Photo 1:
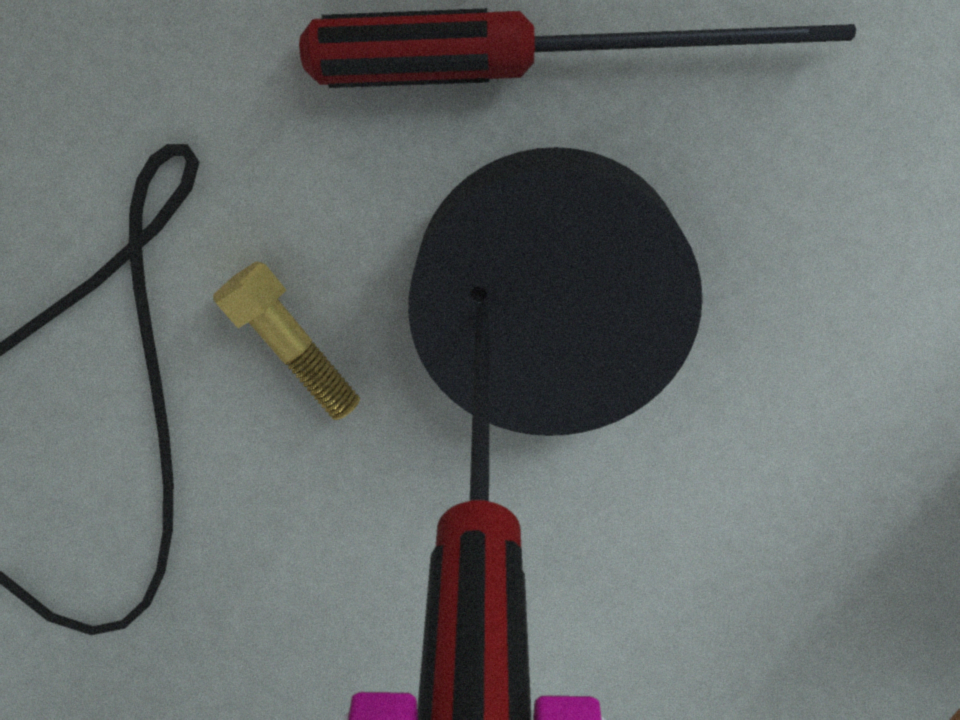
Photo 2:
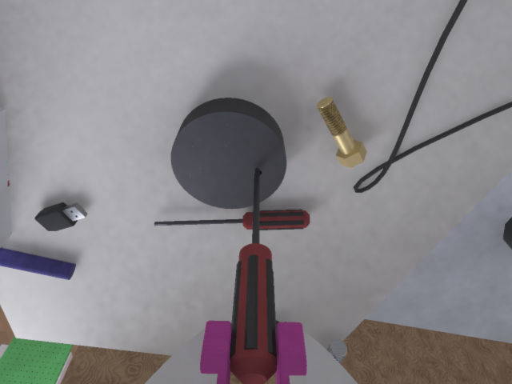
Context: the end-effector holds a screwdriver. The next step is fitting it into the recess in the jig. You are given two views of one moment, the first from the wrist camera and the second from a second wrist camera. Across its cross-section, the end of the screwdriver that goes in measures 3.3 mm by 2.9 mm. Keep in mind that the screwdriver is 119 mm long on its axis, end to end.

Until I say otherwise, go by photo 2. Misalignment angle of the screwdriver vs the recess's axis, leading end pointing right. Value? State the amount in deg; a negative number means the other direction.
0.8
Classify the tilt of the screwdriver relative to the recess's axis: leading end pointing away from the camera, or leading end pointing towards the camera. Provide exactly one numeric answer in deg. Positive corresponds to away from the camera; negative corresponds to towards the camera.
5.0
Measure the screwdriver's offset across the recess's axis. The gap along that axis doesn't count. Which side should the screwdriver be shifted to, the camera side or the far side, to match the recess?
The far side, 3.2 mm.
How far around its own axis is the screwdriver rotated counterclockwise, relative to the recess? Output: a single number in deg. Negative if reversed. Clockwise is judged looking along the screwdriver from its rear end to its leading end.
-15.9
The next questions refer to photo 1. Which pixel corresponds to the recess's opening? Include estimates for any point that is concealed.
x=478, y=294
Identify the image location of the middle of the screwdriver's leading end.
x=482, y=309
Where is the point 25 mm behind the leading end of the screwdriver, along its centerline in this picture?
x=481, y=368
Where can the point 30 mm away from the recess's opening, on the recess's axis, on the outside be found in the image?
x=474, y=354
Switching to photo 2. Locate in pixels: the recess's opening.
x=258, y=172
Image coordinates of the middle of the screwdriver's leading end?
x=257, y=169
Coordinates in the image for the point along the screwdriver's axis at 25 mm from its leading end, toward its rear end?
x=256, y=192
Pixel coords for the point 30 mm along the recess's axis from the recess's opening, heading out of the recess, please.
x=259, y=204
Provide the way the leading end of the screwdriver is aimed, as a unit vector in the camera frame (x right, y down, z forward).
[0.01, -0.56, 0.83]
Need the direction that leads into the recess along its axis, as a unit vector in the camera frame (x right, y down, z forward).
[0.00, -0.63, 0.78]
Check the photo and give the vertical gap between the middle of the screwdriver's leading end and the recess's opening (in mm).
1.3
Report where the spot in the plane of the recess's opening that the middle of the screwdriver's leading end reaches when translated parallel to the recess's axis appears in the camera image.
x=257, y=168
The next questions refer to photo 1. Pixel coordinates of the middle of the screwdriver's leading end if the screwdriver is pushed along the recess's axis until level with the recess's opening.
x=482, y=306
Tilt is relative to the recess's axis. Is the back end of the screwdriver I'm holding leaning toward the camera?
No.
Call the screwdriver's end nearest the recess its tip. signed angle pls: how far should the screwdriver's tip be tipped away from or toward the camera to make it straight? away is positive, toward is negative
+4.9°
